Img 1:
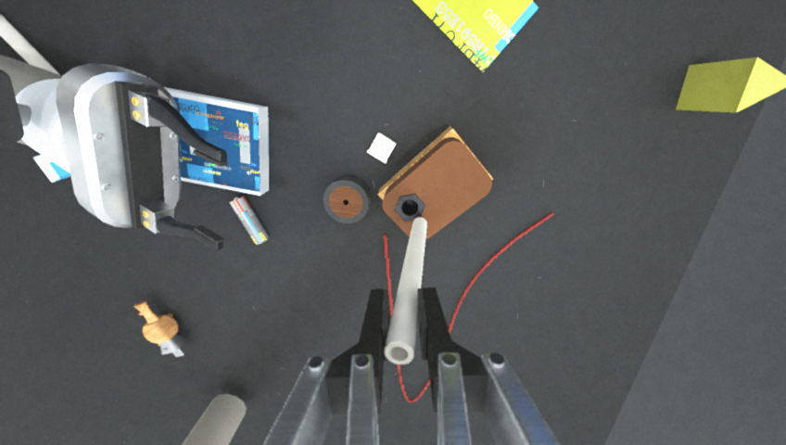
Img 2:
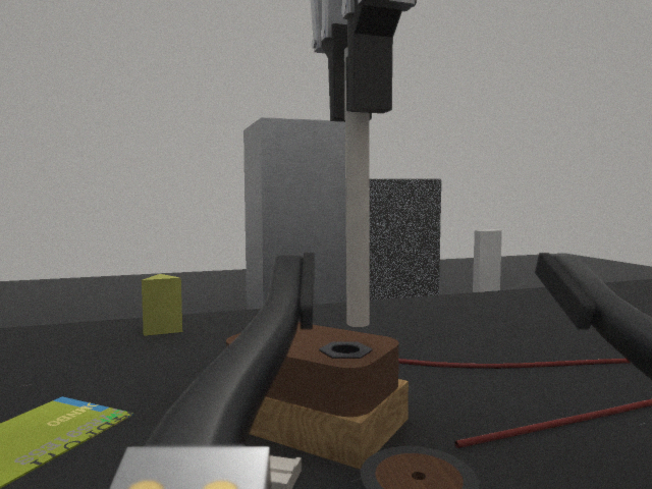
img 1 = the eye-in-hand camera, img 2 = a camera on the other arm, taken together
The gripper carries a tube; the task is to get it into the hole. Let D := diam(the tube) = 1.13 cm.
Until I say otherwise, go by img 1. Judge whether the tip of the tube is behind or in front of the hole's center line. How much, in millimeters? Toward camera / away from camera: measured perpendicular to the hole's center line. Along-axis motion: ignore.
Behind, 9.7 mm
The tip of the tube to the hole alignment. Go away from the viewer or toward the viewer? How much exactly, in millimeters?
Toward, 9.7 mm
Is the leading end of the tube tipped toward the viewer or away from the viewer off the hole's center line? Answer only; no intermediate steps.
Away
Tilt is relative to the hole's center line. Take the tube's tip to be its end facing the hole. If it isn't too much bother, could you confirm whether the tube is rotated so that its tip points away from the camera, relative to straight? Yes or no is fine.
Yes
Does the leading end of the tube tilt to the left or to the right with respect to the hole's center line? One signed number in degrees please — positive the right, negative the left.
+4
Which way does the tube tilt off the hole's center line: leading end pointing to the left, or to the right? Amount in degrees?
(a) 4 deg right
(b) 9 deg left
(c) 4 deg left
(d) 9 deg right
a
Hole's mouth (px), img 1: (409, 208)
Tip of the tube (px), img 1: (419, 223)
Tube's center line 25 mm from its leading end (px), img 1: (417, 236)
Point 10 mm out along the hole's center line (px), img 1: (409, 212)
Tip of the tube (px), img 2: (358, 323)
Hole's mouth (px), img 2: (345, 348)
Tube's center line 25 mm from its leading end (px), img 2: (357, 274)
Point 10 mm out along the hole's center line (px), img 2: (345, 328)
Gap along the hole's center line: 9.5 mm
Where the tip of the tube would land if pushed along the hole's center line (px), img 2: (358, 341)
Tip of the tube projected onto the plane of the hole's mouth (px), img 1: (419, 219)
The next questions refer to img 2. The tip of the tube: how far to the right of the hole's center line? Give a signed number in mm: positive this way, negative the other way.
+6.1
